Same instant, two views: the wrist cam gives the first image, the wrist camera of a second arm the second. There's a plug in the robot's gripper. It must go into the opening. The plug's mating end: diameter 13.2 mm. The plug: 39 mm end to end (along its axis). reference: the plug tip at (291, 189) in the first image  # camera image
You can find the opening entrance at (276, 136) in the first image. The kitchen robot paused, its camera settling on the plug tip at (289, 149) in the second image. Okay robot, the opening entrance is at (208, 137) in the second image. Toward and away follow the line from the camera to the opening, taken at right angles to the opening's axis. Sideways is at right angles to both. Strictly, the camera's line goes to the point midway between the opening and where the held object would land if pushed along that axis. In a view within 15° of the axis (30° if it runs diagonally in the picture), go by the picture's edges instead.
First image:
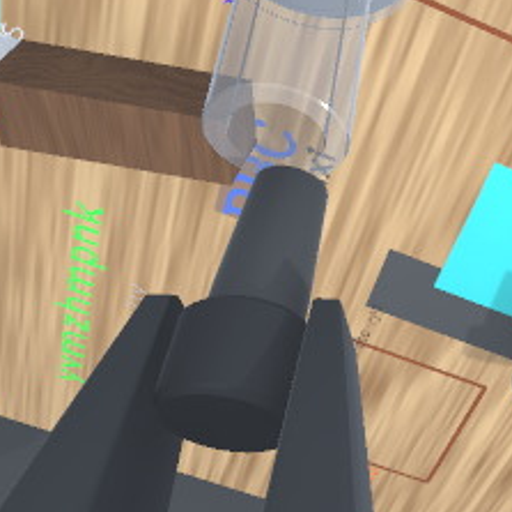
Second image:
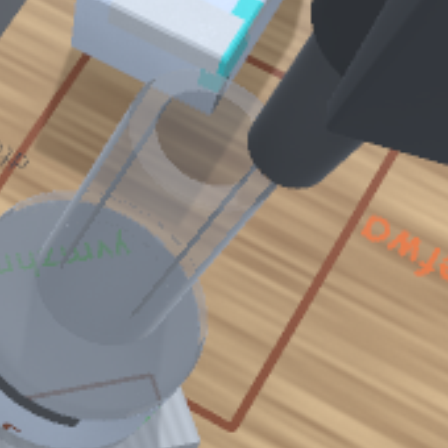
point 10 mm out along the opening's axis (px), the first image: (265, 191)
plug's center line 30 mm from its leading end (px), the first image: (242, 363)
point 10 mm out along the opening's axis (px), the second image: (243, 90)
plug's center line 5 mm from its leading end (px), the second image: (307, 128)
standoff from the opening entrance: 1.8 mm
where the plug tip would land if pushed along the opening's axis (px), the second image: (282, 156)
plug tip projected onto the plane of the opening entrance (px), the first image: (292, 180)
